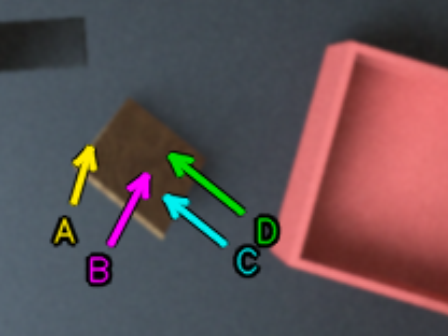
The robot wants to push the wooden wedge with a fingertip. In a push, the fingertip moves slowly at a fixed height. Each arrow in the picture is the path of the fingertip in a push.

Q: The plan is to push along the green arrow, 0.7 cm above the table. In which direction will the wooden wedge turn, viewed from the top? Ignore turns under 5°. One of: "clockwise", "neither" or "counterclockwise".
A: counterclockwise
